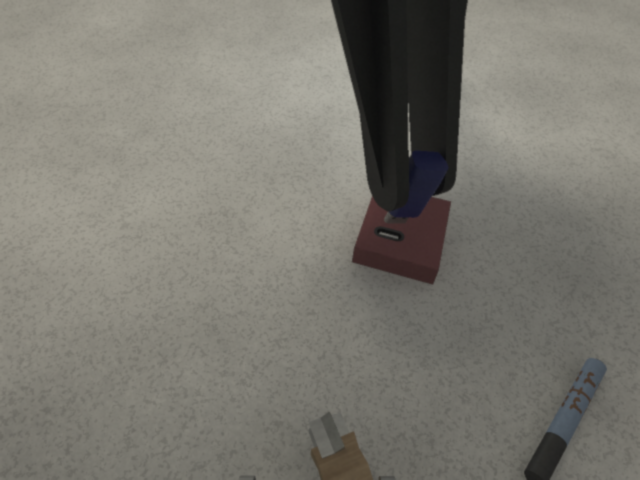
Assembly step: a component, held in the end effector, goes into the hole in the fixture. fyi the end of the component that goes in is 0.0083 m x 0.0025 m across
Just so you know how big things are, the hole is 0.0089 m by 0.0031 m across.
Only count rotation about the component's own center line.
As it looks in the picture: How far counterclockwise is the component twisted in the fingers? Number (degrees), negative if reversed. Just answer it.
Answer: -17.4
